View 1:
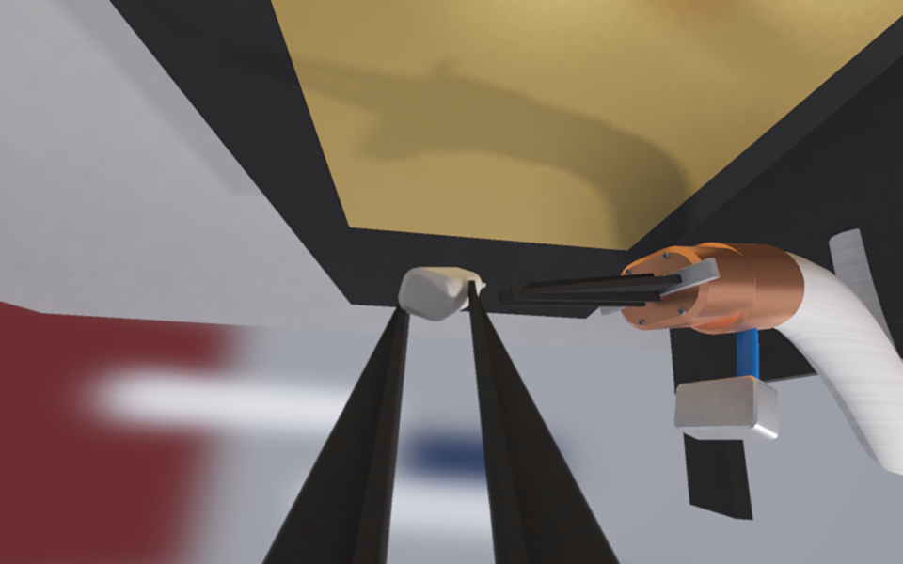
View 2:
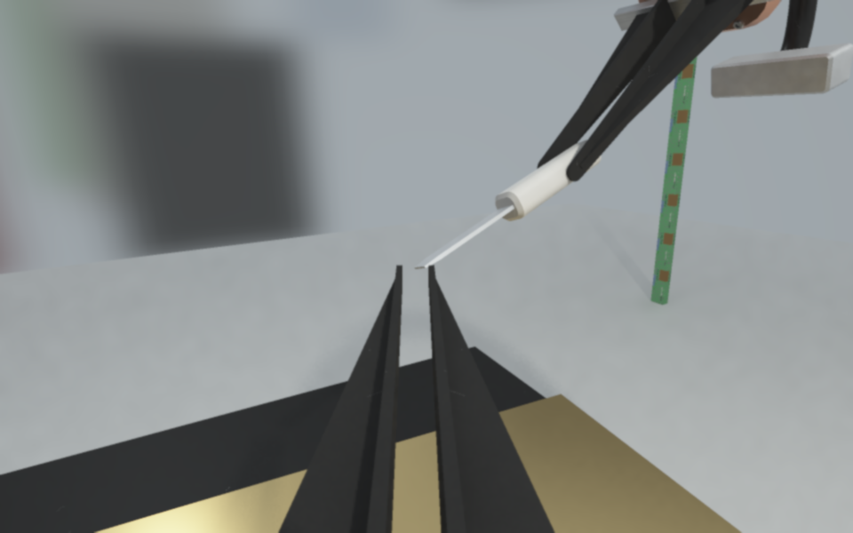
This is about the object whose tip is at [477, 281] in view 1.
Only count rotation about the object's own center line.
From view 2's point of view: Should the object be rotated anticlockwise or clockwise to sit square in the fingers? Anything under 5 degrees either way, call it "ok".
Clockwise
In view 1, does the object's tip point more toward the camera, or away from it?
Away
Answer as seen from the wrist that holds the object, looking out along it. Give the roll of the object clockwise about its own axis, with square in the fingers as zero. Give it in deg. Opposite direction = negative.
17.3
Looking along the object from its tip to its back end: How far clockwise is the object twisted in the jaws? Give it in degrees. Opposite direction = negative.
-17.3
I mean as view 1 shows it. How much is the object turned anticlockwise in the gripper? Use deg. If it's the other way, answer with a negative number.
-17.3
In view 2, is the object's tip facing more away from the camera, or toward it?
Toward
